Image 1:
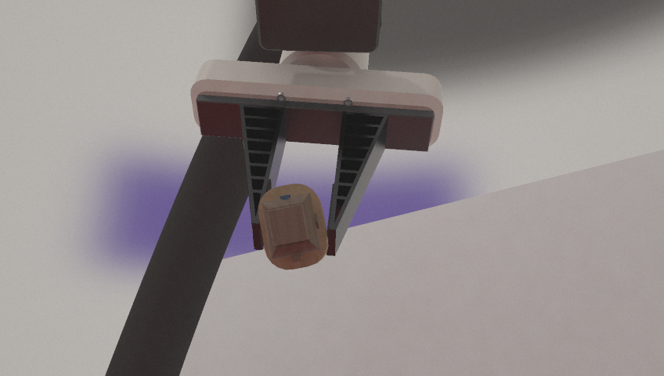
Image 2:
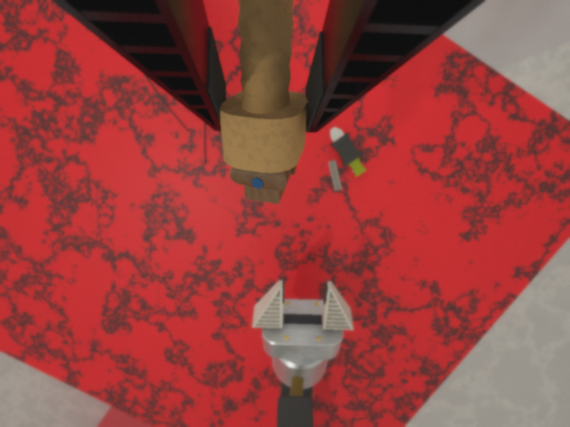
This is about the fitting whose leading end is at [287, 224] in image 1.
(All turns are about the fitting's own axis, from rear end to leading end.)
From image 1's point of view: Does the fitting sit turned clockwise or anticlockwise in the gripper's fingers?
anticlockwise

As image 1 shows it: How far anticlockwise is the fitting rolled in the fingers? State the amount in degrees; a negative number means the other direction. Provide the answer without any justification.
15.2

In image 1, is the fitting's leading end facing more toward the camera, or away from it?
toward

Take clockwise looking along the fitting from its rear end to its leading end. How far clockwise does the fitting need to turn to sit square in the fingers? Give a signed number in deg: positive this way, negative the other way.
-15.2
